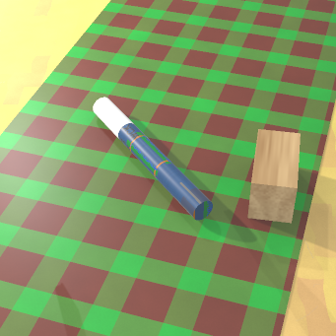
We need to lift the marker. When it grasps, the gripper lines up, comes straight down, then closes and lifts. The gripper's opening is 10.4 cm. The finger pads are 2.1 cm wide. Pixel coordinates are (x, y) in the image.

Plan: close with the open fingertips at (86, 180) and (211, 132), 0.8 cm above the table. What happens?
It's held firmly, and lifts cleanly.
